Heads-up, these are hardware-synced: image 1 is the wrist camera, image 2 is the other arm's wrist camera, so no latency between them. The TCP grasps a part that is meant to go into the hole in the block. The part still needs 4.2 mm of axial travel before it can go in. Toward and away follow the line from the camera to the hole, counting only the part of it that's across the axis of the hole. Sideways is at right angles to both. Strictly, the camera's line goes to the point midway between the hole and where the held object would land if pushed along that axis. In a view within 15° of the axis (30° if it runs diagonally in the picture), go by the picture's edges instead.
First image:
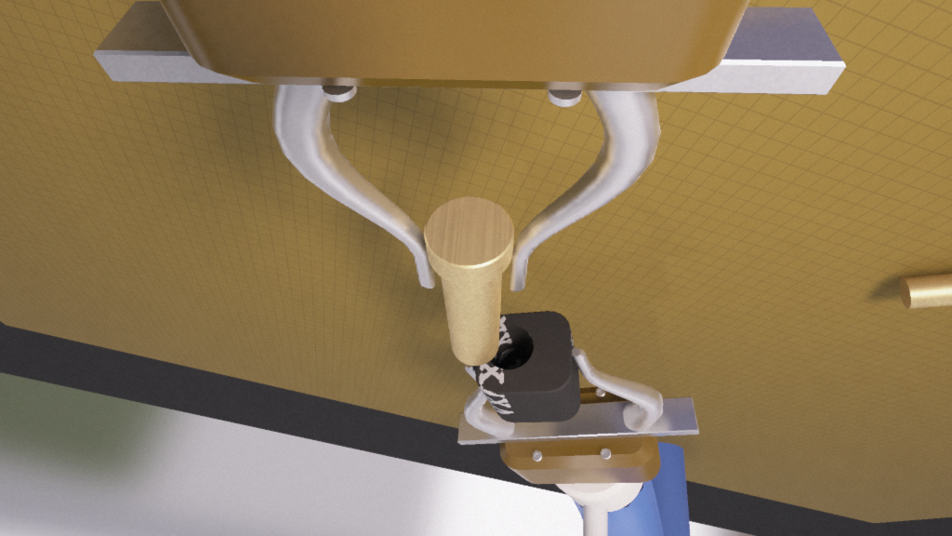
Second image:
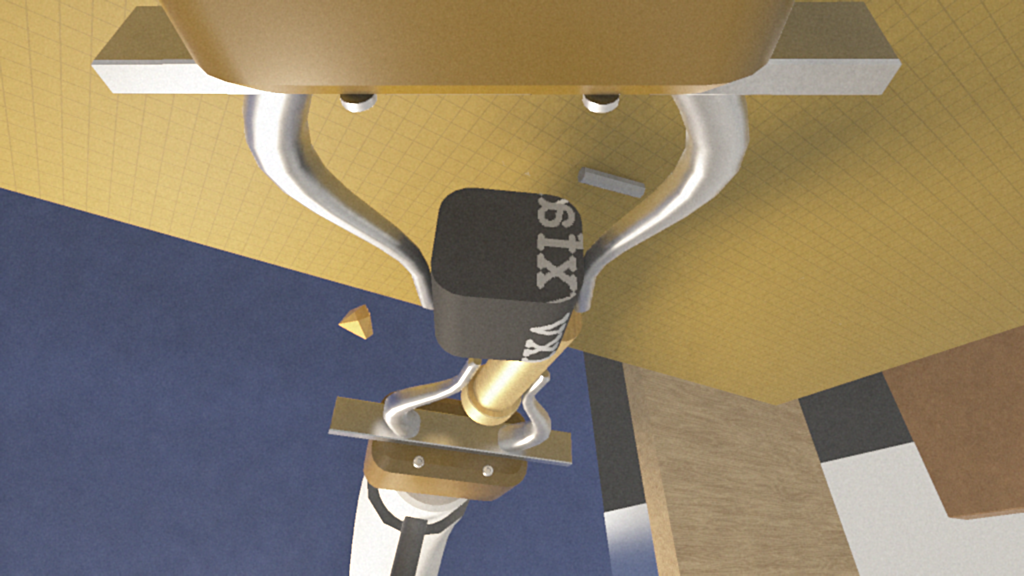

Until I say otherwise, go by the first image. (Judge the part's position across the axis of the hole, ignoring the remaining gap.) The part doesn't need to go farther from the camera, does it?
No, it doesn't.

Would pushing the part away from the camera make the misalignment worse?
Yes

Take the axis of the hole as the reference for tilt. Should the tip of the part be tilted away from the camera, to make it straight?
No

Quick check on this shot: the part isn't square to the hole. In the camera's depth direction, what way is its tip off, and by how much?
Away from the camera, 8°
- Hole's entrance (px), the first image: (509, 347)
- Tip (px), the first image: (475, 343)
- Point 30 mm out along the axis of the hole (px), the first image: (491, 307)
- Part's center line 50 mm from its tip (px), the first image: (471, 272)
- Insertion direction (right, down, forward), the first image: [0.26, 0.56, 0.78]
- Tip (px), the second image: (555, 315)
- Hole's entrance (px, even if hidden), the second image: (516, 306)
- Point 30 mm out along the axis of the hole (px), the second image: (507, 350)
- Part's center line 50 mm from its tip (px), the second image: (504, 378)
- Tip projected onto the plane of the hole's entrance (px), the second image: (558, 308)
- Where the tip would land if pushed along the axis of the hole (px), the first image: (478, 348)

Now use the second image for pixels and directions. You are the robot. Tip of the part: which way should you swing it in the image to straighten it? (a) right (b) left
b

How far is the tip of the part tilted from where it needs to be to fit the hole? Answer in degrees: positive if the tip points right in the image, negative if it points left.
+13°
